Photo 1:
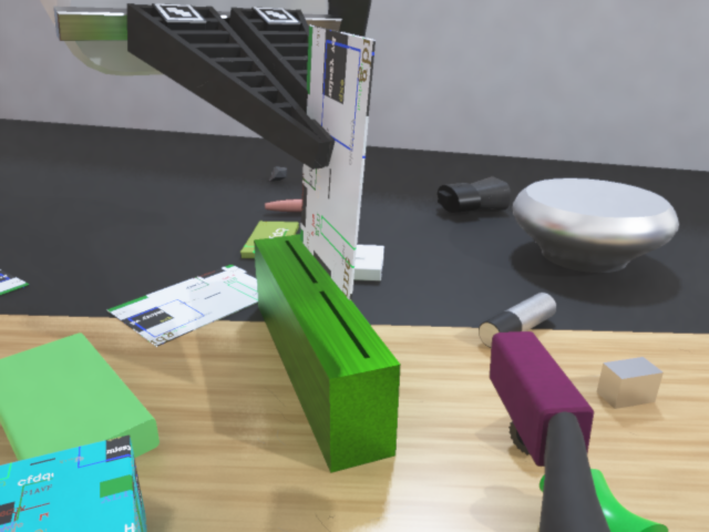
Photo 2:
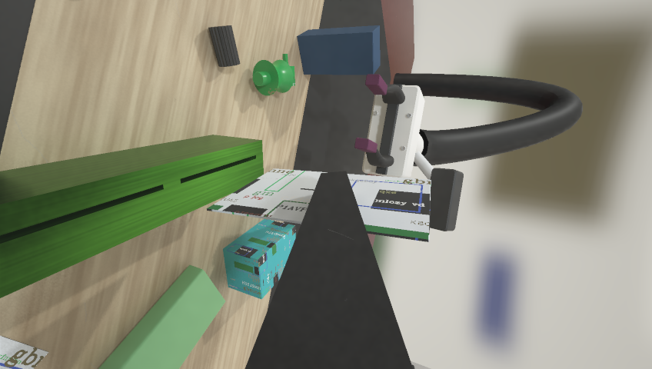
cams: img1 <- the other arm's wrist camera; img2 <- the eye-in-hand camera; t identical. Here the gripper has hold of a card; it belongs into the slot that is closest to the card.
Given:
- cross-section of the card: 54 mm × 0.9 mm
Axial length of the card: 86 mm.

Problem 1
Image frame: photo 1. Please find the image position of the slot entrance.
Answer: (341, 321)
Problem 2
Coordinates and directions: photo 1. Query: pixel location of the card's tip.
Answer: (323, 267)
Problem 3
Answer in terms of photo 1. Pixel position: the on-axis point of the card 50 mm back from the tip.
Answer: (331, 141)
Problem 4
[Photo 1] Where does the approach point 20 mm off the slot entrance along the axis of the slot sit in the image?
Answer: (341, 275)
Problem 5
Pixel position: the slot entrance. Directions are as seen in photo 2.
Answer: (224, 167)
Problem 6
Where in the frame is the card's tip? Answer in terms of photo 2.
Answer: (245, 185)
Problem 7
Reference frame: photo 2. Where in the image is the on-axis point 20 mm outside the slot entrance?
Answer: (254, 172)
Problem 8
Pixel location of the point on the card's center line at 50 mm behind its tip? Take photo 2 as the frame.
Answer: (342, 195)
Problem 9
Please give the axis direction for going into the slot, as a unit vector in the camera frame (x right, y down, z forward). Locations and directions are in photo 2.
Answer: [-0.92, -0.15, 0.37]
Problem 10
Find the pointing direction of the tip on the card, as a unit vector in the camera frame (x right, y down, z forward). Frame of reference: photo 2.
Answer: [-0.94, -0.08, 0.33]
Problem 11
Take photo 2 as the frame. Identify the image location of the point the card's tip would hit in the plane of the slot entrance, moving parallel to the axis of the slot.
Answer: (213, 179)
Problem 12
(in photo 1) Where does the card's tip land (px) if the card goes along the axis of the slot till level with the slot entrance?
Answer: (324, 313)
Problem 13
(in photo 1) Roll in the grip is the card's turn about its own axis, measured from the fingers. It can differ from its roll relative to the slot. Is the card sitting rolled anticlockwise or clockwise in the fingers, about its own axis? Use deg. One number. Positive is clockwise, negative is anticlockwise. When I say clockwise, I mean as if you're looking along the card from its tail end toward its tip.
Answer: 13
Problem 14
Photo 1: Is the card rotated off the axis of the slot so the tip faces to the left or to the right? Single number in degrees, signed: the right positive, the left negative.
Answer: -4
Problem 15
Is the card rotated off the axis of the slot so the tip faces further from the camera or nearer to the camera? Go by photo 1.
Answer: Further
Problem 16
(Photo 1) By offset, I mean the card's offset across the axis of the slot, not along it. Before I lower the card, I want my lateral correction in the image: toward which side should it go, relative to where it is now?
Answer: The right.
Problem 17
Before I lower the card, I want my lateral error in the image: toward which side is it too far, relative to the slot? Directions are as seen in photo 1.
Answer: The left.
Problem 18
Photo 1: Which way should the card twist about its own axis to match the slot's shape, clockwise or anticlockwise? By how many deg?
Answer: Clockwise, 4 deg
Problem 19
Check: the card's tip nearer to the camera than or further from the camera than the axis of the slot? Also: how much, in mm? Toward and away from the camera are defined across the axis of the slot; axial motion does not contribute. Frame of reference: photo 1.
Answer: Further, 6.5 mm
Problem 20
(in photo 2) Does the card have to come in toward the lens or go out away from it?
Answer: out
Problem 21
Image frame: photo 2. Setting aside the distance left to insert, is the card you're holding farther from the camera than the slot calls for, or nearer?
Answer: Nearer
